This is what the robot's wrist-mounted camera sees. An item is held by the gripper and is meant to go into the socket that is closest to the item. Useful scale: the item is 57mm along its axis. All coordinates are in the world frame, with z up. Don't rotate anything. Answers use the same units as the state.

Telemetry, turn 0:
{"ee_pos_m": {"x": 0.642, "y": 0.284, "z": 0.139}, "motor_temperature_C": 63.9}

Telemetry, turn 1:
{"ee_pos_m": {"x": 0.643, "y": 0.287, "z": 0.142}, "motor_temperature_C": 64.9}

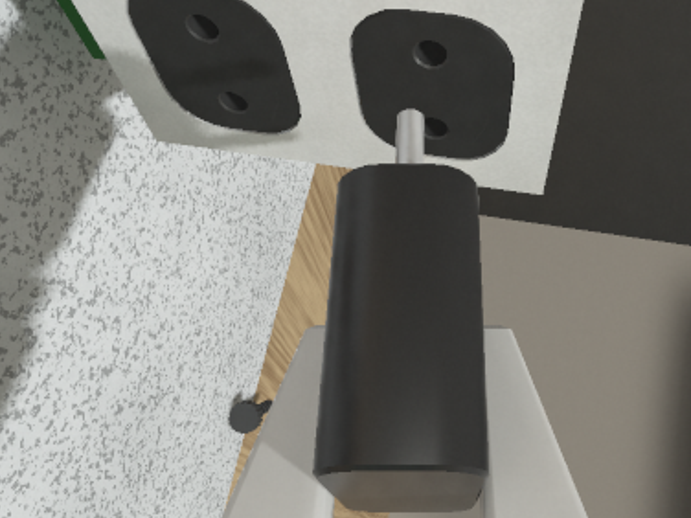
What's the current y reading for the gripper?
0.287 m
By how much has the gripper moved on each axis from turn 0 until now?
{"x": 0.001, "y": 0.003, "z": 0.003}
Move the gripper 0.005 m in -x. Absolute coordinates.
{"x": 0.638, "y": 0.287, "z": 0.142}
